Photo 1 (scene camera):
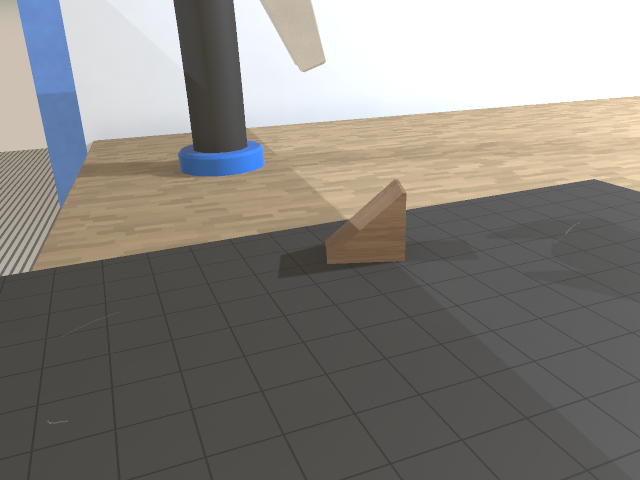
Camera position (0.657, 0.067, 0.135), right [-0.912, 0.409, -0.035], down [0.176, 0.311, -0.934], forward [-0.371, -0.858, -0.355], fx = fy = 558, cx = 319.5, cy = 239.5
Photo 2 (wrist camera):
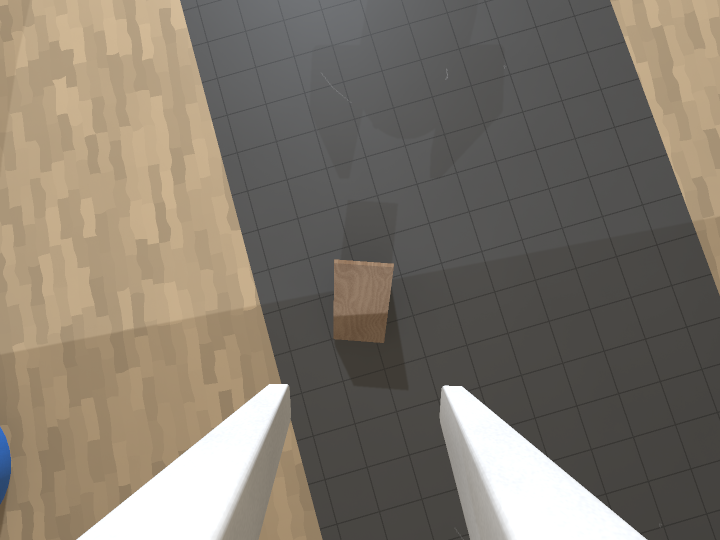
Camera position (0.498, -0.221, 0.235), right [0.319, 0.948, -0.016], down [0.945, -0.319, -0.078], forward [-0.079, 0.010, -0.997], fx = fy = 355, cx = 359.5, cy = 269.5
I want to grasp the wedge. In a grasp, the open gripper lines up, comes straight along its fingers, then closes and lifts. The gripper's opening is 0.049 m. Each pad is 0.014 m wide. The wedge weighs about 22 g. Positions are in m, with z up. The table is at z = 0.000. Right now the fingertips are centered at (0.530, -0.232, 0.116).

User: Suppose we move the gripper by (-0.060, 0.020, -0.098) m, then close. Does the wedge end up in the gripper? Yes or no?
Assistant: Yes

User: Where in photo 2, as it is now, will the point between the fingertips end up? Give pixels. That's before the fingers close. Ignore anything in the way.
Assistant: (364, 249)

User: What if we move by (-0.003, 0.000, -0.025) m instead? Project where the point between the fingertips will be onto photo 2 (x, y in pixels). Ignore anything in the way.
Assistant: (362, 376)

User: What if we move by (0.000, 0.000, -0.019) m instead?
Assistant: (365, 388)

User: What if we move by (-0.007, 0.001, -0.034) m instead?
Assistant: (361, 362)
